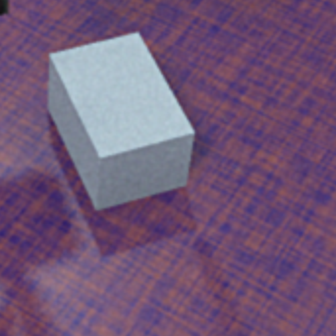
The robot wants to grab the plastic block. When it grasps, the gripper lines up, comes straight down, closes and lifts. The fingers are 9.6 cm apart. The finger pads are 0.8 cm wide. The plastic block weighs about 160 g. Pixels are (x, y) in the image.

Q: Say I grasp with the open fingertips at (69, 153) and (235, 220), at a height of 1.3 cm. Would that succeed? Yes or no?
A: No
